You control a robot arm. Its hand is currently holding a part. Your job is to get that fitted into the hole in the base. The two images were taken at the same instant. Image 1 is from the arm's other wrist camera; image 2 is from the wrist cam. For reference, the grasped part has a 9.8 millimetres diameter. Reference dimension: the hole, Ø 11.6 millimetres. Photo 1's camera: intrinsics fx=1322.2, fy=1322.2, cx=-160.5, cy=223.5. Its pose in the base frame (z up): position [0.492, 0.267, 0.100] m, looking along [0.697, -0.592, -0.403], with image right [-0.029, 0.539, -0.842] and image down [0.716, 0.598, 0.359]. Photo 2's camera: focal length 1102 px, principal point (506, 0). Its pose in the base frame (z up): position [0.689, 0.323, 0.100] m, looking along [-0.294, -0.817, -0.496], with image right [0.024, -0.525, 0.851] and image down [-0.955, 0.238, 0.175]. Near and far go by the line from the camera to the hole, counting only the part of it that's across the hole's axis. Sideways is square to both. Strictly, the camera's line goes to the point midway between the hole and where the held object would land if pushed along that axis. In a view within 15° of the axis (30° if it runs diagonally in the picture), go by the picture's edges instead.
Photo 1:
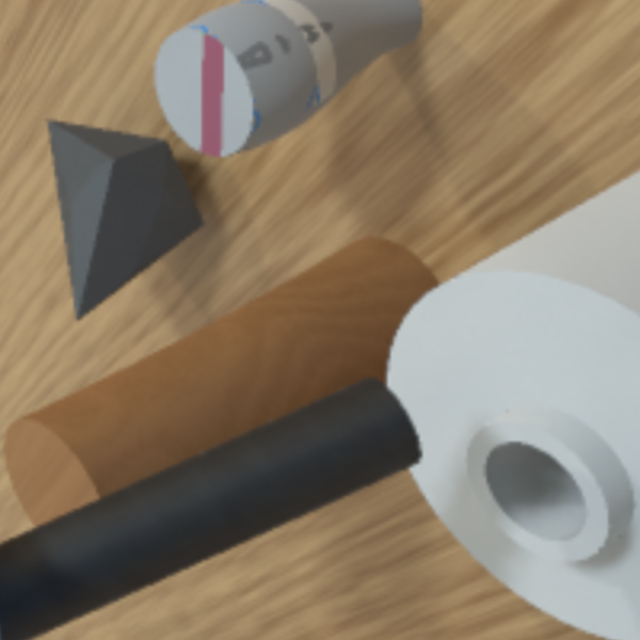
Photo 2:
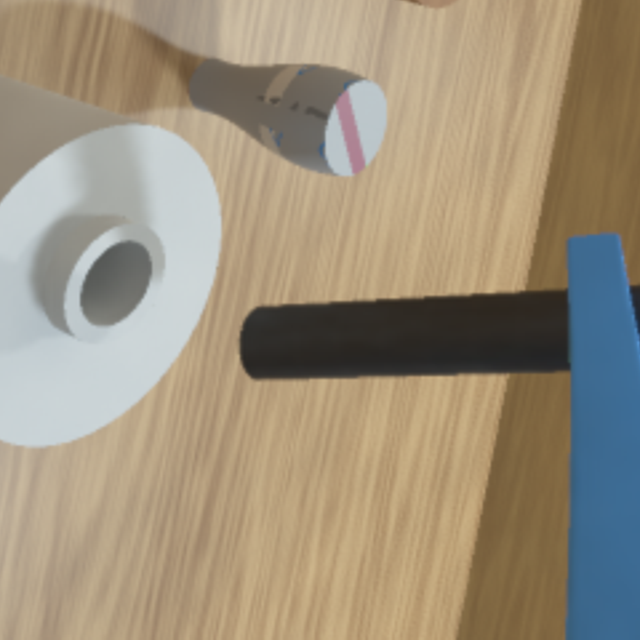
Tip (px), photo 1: (391, 420)
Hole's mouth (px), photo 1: (534, 491)
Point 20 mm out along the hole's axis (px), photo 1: (409, 578)
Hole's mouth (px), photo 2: (117, 283)
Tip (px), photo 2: (260, 342)
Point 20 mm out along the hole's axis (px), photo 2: (226, 332)
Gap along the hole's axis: 14.4 mm
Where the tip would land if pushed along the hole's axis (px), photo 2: (185, 309)
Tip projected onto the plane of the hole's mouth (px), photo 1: (482, 363)
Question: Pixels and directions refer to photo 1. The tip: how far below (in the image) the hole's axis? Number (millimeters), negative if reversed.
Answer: -13.4
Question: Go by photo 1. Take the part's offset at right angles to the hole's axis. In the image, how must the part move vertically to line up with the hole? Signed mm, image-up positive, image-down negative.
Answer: -13.4 mm
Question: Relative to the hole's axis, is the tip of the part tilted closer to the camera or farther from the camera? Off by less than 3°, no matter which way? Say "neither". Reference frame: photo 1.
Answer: Closer
